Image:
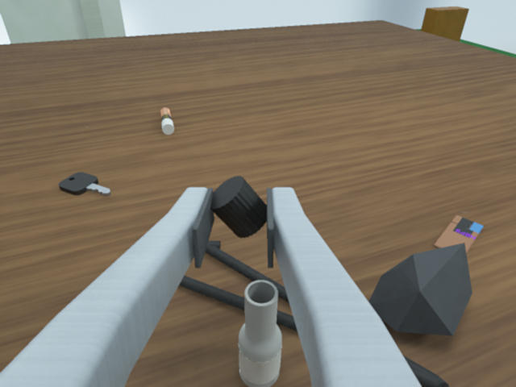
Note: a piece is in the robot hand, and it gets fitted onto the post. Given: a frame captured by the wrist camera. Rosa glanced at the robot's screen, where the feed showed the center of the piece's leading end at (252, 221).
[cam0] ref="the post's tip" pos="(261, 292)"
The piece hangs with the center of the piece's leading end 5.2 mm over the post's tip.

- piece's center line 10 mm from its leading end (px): (237, 205)
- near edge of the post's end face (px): (261, 306)
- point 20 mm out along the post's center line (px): (262, 249)
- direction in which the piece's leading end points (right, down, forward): [0.57, 0.68, 0.47]
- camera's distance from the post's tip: 13.2 cm
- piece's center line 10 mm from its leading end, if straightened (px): (252, 201)
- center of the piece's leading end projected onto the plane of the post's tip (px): (252, 231)
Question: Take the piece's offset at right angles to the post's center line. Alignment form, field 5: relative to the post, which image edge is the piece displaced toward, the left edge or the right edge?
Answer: Left edge
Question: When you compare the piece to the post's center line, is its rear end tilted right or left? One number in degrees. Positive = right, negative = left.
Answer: -36
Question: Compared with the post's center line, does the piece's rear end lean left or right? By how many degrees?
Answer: 36° left
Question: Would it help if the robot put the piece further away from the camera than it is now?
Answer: No
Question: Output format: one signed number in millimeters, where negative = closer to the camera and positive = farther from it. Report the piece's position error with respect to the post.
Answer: 32
